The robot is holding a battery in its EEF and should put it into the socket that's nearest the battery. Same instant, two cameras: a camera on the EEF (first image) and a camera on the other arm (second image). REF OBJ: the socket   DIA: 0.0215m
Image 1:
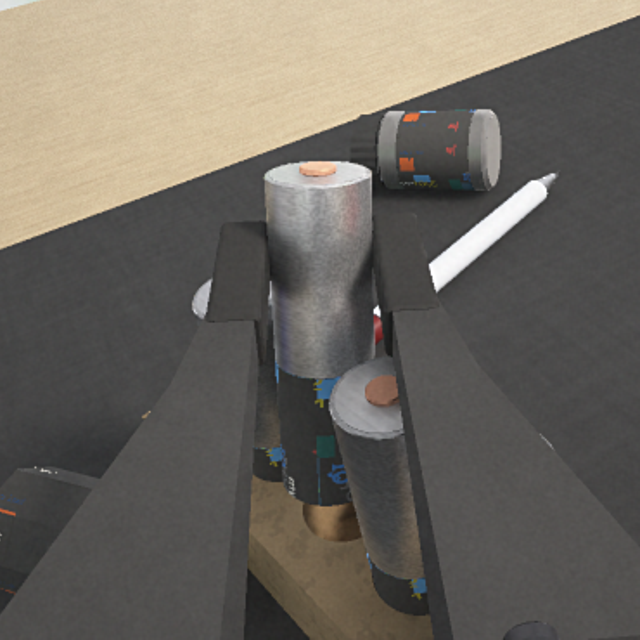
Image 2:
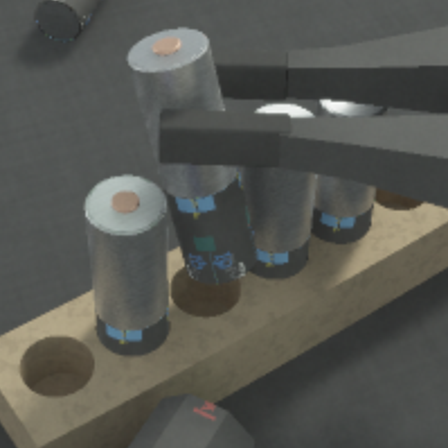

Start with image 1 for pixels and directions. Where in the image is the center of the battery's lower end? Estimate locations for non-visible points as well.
(329, 476)
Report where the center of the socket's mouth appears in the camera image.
(346, 502)
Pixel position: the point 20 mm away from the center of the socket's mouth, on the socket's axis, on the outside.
(331, 443)
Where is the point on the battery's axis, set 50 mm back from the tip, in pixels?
(321, 267)
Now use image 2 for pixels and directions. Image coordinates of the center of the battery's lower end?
(221, 260)
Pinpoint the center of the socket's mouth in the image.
(205, 288)
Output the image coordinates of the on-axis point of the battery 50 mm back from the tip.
(184, 114)
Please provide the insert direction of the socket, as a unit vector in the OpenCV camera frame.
[0.03, 0.69, 0.72]
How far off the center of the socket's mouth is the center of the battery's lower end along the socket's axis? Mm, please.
15 mm
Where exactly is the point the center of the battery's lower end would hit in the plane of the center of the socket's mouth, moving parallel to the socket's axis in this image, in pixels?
(220, 293)
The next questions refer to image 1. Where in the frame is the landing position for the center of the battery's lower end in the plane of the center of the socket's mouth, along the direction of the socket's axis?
(341, 519)
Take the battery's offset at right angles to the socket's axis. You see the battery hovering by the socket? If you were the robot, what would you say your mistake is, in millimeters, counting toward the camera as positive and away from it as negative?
+4 mm
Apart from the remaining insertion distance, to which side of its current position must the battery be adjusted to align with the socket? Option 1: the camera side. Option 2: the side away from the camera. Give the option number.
2
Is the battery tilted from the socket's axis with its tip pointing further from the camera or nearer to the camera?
nearer
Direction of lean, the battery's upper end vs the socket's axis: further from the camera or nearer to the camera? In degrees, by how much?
further, 11°
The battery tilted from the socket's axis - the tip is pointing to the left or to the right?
left
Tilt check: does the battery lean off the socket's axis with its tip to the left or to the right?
left
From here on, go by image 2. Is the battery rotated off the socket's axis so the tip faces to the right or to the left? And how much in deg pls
right, 12°
